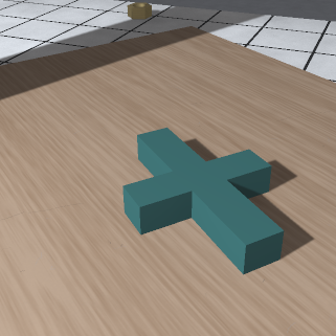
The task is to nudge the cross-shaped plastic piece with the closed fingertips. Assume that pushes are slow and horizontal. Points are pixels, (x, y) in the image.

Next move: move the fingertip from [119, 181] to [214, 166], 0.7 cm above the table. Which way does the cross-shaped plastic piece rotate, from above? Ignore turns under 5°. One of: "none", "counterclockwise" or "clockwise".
clockwise
